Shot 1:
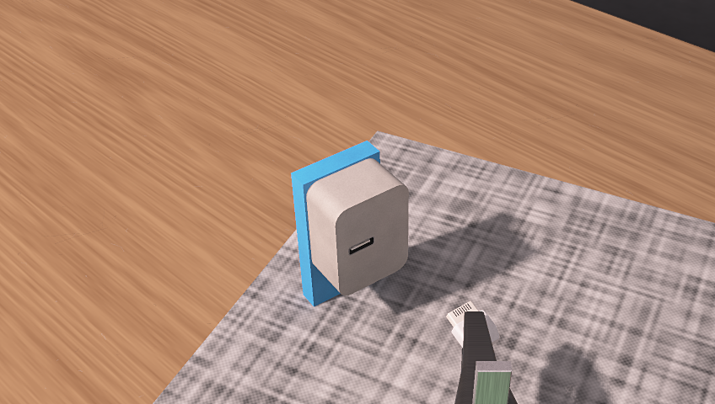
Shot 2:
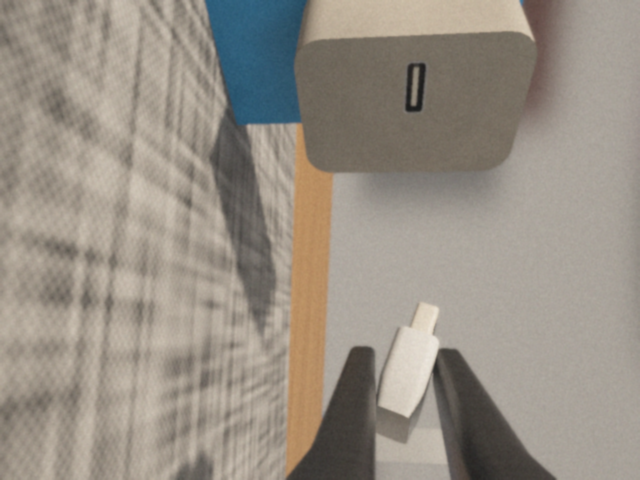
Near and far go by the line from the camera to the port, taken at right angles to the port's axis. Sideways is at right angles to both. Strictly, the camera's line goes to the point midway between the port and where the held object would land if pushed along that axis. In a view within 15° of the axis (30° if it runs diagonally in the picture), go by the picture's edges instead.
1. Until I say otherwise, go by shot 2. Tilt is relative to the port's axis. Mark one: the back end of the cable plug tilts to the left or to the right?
left
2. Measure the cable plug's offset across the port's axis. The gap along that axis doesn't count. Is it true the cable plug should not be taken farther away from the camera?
Yes
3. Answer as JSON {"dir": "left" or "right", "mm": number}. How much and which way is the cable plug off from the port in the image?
{"dir": "left", "mm": 2}
